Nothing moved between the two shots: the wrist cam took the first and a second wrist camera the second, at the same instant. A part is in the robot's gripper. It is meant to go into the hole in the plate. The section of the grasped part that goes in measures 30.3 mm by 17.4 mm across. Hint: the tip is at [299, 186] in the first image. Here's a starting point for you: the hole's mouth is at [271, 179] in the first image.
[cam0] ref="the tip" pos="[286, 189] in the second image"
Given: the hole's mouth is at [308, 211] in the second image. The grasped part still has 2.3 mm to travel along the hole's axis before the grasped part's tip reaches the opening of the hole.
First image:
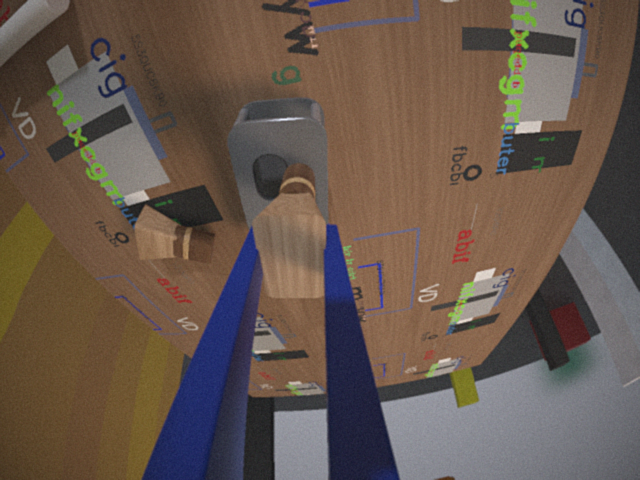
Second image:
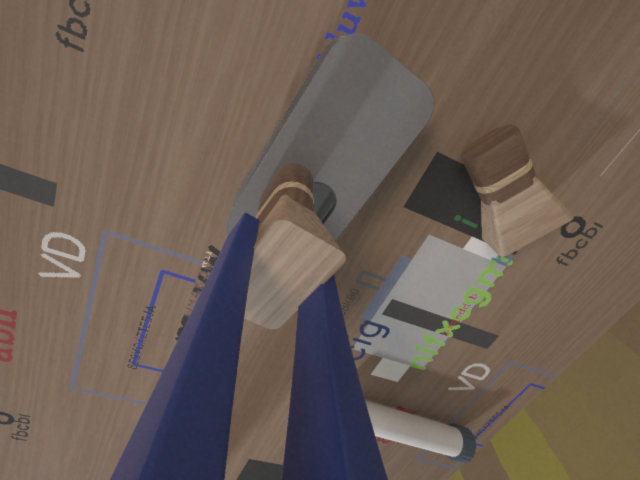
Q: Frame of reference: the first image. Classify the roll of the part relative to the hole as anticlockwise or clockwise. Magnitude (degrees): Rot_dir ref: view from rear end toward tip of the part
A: Clockwise, 1.4°
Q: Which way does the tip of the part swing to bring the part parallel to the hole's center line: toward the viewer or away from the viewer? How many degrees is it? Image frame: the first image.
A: Toward, 7.9°
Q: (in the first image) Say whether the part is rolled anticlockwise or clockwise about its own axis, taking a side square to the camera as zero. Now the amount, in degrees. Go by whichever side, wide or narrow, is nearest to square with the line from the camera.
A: Anticlockwise, 8.1°
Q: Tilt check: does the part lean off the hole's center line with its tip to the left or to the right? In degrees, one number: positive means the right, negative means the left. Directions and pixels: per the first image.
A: 3.3
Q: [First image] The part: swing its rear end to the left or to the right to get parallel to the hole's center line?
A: Right
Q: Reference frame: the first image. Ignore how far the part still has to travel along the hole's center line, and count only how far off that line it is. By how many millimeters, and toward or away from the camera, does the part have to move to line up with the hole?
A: 2 mm toward the camera.
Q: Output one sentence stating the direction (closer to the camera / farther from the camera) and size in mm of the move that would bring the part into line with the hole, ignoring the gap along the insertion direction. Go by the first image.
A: Move it 2 mm closer to the camera.
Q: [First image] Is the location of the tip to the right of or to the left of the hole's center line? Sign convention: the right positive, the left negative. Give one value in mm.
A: 16
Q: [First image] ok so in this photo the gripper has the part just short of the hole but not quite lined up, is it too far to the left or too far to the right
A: too far to the right
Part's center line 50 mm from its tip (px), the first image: [293, 242]
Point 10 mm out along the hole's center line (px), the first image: [270, 189]
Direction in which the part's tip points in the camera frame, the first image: [-0.02, -0.60, 0.80]
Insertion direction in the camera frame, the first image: [-0.06, -0.71, 0.70]
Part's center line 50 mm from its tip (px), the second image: [279, 257]
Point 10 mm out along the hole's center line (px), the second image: [309, 220]
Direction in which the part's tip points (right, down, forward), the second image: [-0.02, -0.60, 0.80]
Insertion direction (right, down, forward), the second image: [-0.08, -0.48, 0.87]
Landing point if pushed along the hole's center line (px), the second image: [286, 187]
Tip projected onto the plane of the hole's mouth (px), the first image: [299, 183]
